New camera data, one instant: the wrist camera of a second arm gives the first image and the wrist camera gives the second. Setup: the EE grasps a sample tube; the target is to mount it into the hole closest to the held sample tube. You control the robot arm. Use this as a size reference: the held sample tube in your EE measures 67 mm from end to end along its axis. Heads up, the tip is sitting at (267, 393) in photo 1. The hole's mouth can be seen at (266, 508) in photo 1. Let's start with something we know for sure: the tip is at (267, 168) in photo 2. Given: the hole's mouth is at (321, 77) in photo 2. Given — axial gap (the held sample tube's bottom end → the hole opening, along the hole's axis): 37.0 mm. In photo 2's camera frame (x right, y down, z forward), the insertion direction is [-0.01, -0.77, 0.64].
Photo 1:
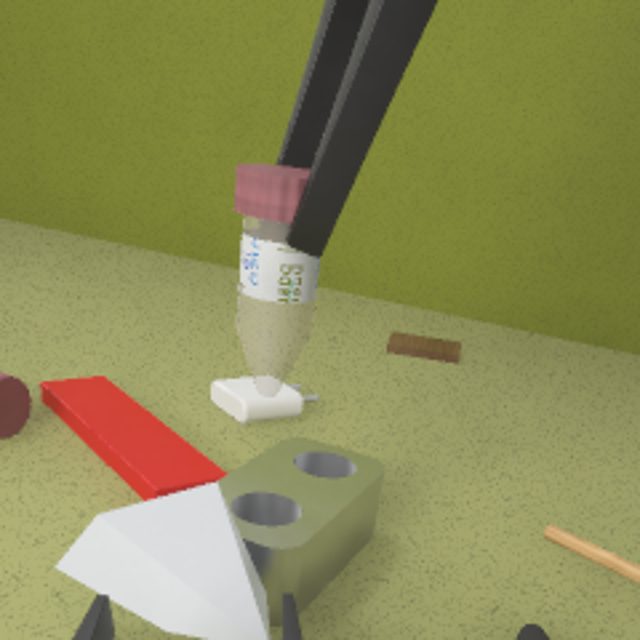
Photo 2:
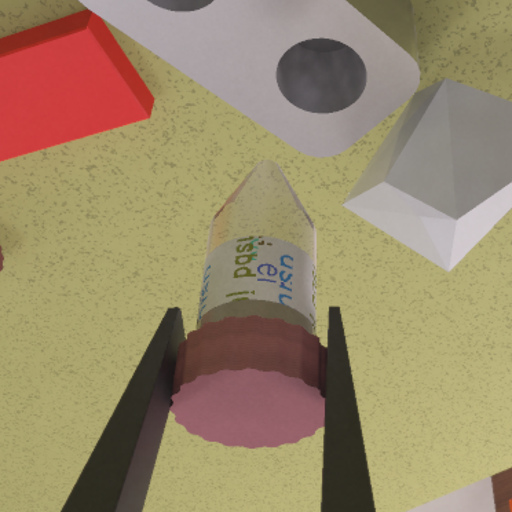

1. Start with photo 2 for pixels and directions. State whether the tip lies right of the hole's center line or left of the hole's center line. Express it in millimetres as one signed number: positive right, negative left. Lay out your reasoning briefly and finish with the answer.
Tip at (267, 168), hole at (321, 77)
Gap along the axis ≈ 37.0 mm
Pushed straight in, it lands at (275, 76)
Its miss has a component of 45.7 px left
Scale that way ≈ 3.63 px/mm
Offset = 45.7 / 3.63 = 12.6 mm
Answer: -12.6
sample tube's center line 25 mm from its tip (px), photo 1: (274, 319)
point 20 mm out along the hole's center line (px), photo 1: (271, 455)
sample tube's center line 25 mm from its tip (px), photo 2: (262, 245)
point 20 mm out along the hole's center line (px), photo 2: (320, 124)
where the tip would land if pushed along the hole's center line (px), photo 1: (258, 492)
